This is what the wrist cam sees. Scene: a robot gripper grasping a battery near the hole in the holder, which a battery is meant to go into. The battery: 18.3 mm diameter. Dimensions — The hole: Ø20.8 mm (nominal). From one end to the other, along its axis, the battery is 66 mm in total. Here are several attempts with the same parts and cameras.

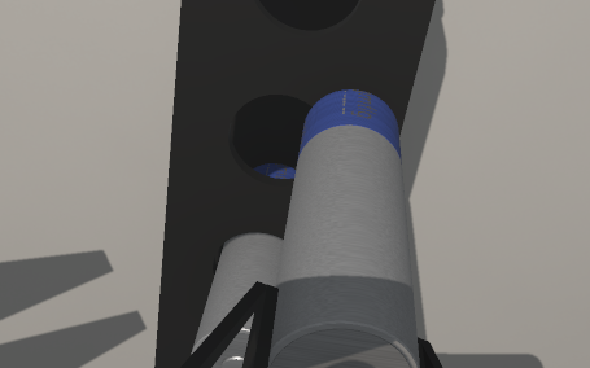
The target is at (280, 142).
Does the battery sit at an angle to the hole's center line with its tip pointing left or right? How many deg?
0°
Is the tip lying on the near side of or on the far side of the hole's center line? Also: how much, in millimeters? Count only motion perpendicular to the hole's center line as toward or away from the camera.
8 mm to the near side
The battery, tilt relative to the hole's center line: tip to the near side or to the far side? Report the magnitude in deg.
0°
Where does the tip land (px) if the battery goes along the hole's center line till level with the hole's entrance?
(351, 118)
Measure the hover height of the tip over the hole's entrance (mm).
7

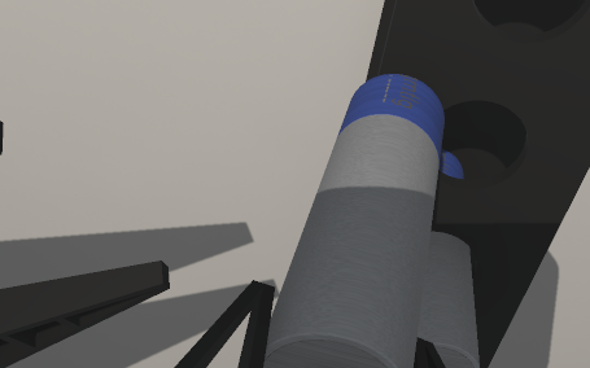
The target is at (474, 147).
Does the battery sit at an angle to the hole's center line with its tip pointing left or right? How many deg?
5° right
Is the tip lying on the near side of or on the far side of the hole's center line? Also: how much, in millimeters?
8 mm to the near side
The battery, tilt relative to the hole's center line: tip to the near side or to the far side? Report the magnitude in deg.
3° to the far side
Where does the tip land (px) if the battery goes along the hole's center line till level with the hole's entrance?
(396, 114)
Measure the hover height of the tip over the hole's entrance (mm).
1

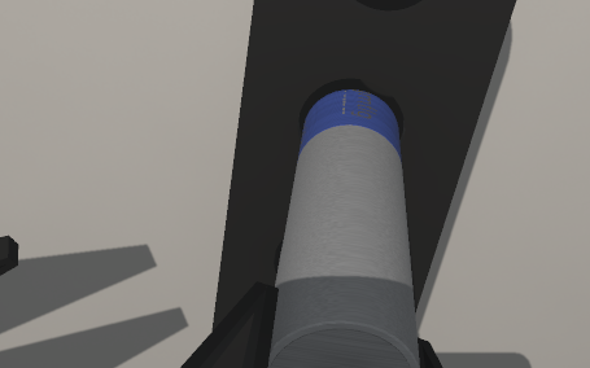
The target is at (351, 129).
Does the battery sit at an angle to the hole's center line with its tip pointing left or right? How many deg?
0°
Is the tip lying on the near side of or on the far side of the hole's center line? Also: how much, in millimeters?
0 mm
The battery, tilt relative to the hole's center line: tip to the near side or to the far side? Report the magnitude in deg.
0°
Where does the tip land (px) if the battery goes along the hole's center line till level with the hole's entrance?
(351, 129)
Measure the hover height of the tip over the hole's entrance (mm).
2

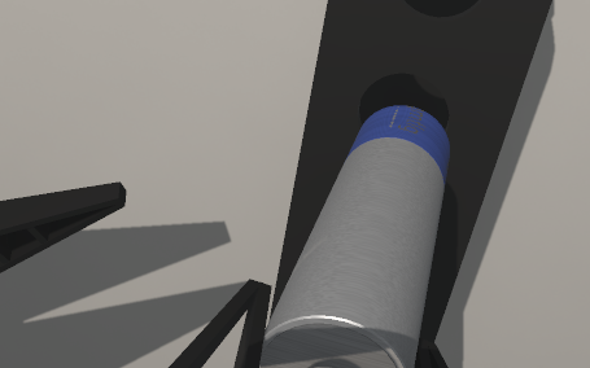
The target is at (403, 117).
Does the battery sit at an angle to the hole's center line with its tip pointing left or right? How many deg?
3° right
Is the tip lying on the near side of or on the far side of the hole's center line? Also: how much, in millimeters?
4 mm to the near side
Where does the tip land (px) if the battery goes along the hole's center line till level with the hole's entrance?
(411, 103)
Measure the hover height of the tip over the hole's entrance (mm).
25

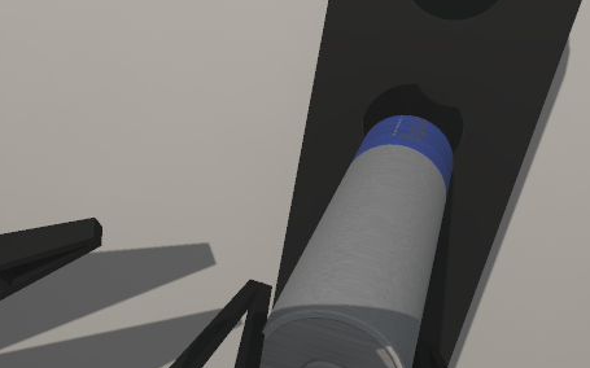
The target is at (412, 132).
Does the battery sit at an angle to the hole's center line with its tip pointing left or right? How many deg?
7° right
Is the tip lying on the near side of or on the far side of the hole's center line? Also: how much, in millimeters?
2 mm to the far side
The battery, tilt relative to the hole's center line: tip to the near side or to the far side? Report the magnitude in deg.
3° to the far side
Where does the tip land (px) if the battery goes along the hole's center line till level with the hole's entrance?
(407, 142)
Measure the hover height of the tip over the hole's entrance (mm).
8

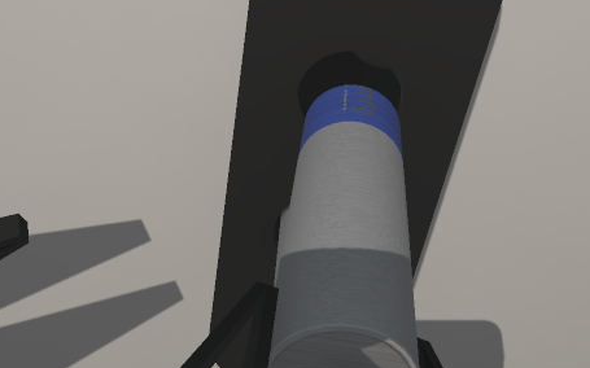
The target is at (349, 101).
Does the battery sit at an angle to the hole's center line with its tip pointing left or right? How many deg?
3° right
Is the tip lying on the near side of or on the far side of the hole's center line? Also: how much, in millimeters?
2 mm to the far side
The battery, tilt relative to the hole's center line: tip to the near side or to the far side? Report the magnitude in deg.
1° to the far side
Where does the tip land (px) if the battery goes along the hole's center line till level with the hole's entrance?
(351, 112)
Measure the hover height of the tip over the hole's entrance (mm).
7

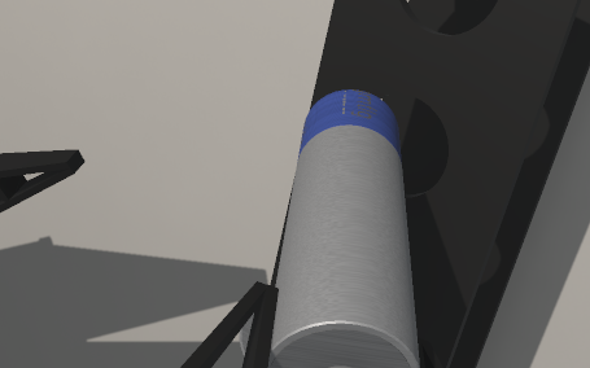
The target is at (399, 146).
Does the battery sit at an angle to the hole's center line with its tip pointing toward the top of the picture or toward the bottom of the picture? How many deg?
25° up
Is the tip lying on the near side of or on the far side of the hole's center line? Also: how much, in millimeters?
5 mm to the far side
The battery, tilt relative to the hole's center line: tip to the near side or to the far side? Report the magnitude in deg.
20° to the far side
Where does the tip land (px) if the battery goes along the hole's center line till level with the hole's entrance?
(367, 128)
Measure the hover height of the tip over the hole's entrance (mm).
7

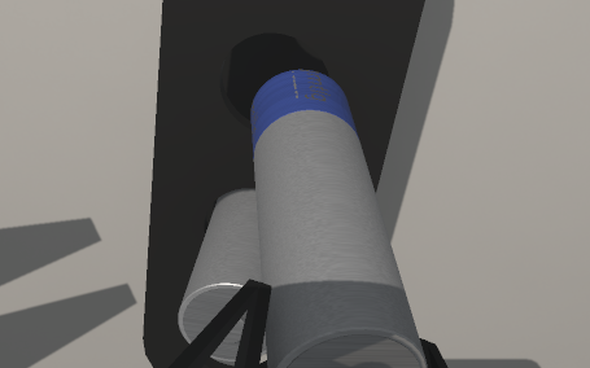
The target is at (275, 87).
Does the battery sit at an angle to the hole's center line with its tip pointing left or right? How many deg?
10° left
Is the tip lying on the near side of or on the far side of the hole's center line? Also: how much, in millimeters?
2 mm to the far side
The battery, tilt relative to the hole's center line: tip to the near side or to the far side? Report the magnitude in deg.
2° to the near side
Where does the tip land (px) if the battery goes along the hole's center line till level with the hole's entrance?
(301, 105)
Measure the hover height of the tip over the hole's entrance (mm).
4
